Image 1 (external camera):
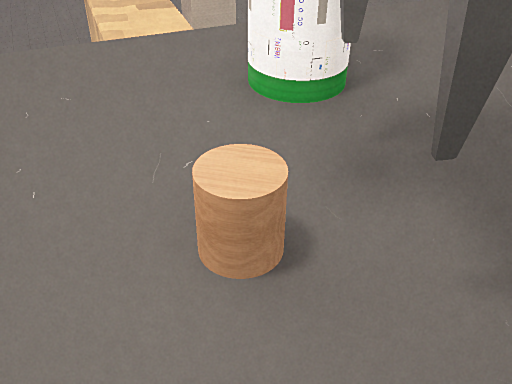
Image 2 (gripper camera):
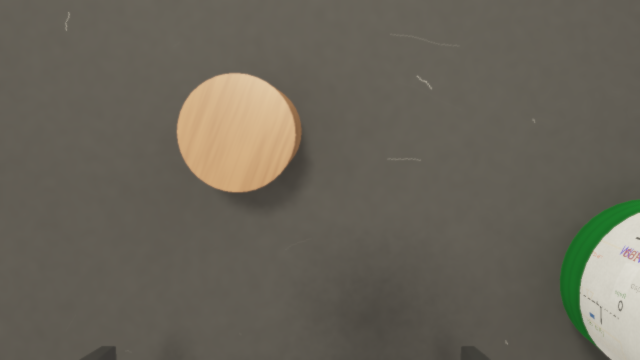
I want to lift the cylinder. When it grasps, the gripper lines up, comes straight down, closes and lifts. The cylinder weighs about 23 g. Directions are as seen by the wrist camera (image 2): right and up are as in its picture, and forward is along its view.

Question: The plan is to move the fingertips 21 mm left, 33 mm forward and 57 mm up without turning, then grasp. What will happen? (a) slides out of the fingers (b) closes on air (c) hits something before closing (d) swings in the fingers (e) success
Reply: e
